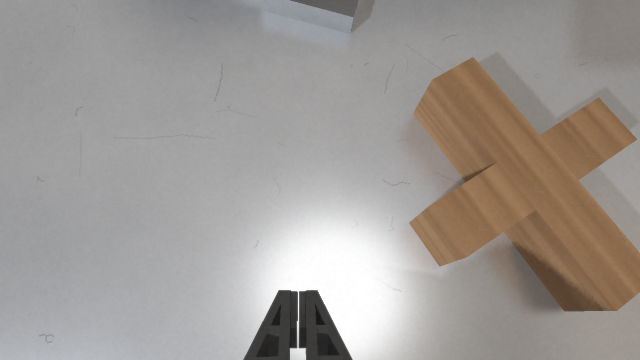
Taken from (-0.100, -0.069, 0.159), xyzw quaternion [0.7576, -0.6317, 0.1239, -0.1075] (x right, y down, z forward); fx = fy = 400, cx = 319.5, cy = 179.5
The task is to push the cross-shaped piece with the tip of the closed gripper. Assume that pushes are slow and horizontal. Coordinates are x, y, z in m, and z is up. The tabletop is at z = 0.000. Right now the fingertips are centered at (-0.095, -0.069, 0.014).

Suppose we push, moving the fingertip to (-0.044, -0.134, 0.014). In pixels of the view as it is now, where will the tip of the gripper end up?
(491, 194)

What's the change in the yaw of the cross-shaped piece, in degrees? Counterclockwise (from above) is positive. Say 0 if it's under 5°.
0
